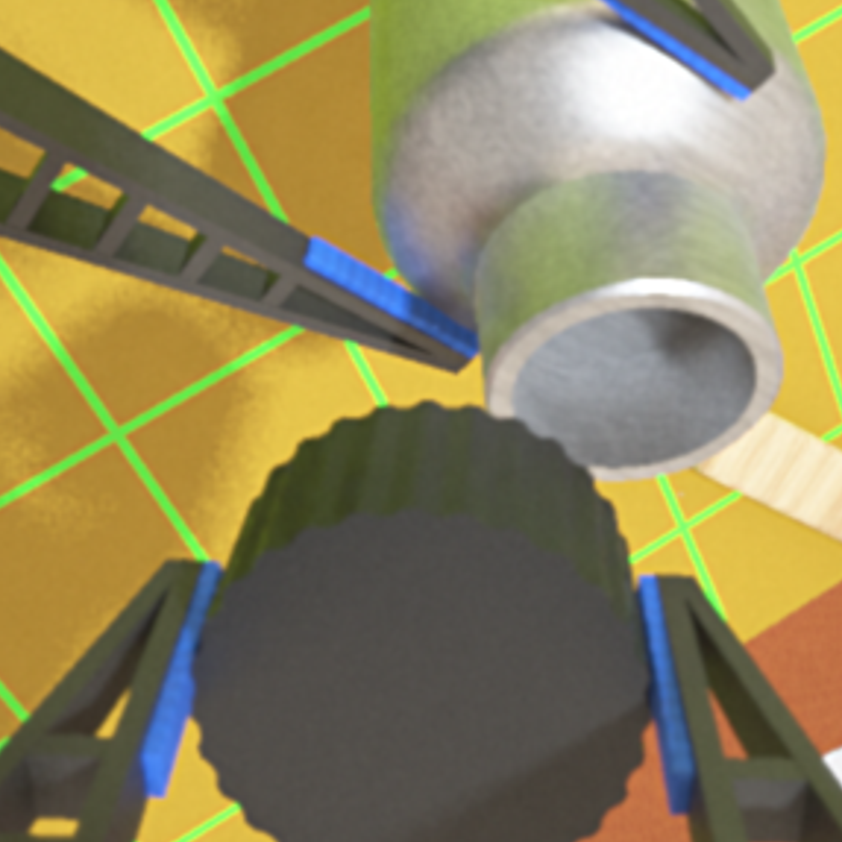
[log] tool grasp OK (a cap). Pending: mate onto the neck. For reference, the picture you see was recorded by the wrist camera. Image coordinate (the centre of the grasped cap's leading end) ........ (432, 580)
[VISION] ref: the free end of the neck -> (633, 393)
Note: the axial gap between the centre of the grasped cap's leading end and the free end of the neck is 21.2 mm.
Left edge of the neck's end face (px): (491, 408)
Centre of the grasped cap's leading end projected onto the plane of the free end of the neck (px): (425, 403)
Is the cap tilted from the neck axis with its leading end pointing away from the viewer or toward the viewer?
Away
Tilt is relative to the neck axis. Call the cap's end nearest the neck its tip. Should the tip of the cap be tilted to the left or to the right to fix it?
The tip should be tilted to the left.
